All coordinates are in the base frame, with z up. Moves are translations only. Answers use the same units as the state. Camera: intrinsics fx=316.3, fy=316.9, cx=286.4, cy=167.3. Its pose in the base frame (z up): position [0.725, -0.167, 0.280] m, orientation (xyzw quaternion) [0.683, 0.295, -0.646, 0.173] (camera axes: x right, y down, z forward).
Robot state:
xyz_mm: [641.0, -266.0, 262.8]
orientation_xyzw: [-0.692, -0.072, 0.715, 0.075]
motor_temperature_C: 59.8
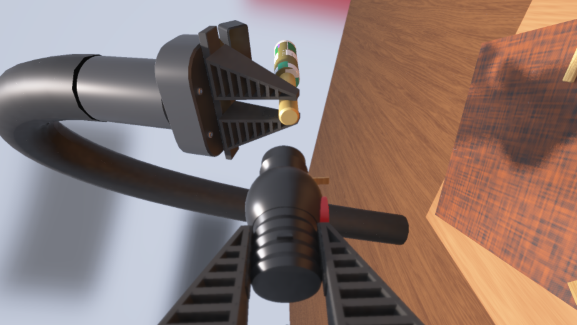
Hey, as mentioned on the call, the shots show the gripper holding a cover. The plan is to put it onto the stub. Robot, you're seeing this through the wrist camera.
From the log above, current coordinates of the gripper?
[641.0, -266.0, 262.8]

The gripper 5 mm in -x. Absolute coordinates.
[636.0, -266.0, 262.8]

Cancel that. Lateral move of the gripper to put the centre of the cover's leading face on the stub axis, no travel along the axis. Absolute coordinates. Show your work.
Now at [641.0, -266.0, 262.8]
Move by [-0.2, -3.0, -5.1]
x: 641.0 - 0.2 = 640.8
y: -266.0 - 3.0 = -269.0
z: 262.8 - 5.1 = 257.7
=> [640.8, -269.0, 257.7]
